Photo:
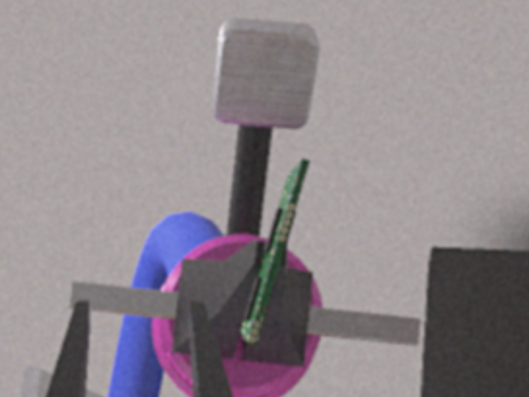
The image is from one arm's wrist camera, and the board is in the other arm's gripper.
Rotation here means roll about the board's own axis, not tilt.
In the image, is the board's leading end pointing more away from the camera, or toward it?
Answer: toward
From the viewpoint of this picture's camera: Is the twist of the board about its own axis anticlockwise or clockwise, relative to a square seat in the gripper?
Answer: clockwise
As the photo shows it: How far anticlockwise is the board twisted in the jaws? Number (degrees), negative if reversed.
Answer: -10
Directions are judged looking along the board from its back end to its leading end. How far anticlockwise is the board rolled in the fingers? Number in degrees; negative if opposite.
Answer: 10
